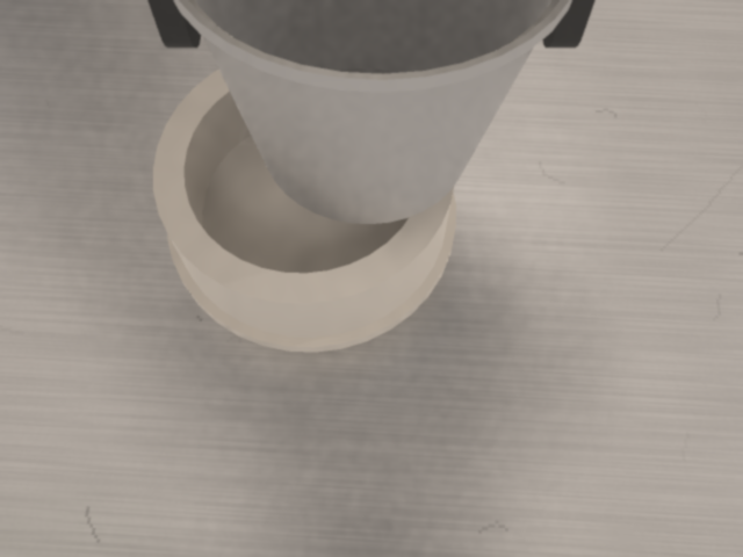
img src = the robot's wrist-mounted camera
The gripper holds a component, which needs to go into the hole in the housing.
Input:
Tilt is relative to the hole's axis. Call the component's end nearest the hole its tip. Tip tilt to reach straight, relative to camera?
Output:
8° away from the camera.

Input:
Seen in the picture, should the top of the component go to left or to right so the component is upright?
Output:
left

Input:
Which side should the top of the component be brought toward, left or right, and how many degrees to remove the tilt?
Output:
Left, 2°

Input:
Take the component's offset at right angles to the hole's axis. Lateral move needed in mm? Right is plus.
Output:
-11.7 mm

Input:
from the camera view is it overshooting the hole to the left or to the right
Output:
to the right

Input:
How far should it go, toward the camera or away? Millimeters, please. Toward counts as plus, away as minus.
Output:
+1.4 mm

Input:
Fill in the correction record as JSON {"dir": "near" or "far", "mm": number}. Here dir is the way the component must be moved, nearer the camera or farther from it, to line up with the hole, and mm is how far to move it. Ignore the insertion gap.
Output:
{"dir": "near", "mm": 1.4}
